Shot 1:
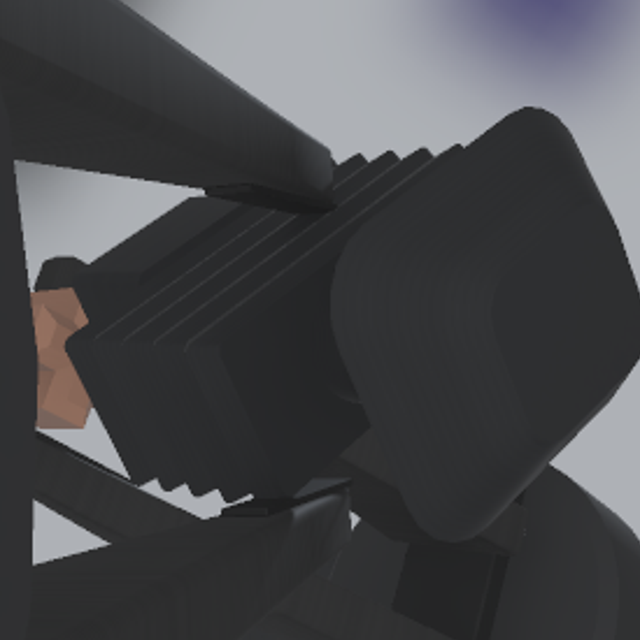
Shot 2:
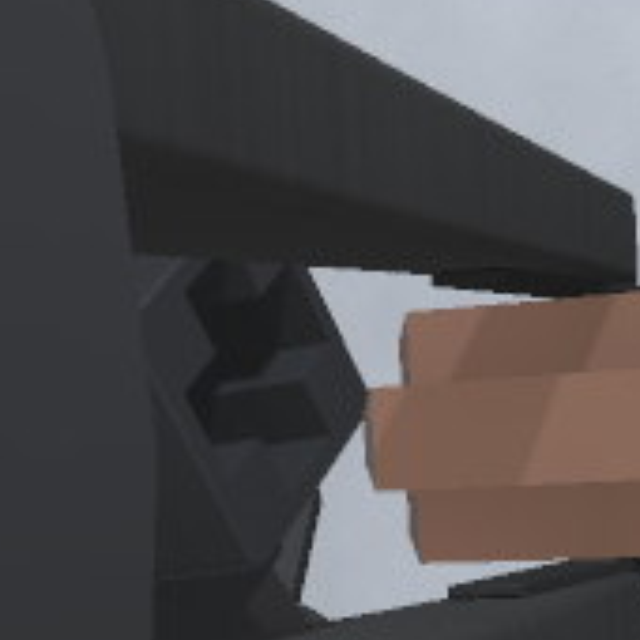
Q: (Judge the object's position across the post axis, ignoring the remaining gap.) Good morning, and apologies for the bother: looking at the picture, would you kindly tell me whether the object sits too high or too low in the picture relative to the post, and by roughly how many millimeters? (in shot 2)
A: Too high, by 6.2 mm

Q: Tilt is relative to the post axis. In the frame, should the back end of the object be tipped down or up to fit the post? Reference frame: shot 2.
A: up
